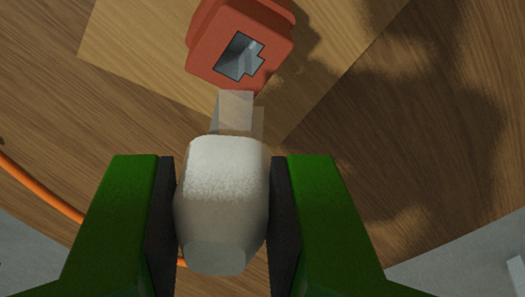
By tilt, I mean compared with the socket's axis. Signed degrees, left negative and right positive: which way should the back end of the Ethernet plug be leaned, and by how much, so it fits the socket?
+3°

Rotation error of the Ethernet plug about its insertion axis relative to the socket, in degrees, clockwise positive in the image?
-30

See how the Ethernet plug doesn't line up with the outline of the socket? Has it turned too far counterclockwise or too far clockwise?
counterclockwise

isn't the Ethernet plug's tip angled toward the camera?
no

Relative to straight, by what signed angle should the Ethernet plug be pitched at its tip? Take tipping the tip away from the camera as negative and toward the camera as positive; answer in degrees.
+2°

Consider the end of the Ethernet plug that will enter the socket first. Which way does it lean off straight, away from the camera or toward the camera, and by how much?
Away from the camera, 2°
